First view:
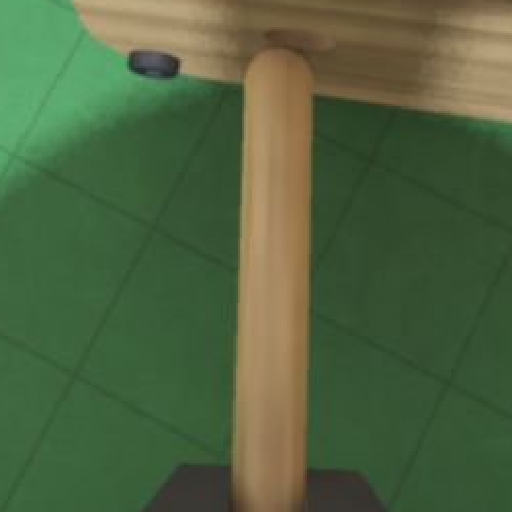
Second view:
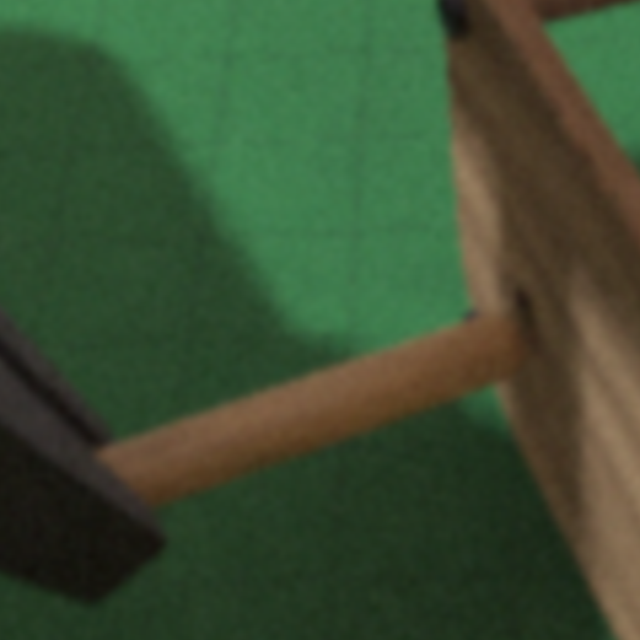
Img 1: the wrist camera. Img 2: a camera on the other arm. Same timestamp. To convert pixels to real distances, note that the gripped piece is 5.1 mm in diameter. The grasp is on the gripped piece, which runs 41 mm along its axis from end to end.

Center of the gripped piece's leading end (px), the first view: [279, 49]
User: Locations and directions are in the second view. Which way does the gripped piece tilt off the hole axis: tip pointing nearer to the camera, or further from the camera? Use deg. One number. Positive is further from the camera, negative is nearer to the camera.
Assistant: 5.0
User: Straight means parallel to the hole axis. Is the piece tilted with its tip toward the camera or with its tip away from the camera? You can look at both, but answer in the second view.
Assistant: It's tilted 5.0° with its tip away from the camera.
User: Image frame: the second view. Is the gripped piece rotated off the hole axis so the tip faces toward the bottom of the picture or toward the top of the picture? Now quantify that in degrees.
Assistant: 4.4° up
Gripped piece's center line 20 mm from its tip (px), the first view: [273, 316]
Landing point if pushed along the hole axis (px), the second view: [523, 337]
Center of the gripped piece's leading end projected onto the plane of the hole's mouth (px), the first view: [280, 47]
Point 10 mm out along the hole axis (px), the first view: [281, 170]
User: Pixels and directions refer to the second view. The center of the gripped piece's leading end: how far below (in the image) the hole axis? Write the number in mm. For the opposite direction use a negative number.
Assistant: 1.2
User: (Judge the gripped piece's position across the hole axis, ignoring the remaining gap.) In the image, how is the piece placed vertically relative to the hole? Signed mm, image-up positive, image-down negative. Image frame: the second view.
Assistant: -1.2 mm
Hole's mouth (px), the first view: [299, 39]
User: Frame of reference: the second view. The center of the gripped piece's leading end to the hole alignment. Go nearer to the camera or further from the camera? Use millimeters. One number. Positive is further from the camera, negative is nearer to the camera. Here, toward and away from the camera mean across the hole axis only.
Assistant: -3.1
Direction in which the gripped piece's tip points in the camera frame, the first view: [0.04, -0.95, 0.30]
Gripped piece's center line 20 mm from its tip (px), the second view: [272, 427]
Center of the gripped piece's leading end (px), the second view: [520, 338]
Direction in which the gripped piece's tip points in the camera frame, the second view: [0.91, -0.29, 0.29]
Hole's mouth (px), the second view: [528, 319]
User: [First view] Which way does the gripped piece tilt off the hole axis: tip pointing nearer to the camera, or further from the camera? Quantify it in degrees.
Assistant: 0.4° further
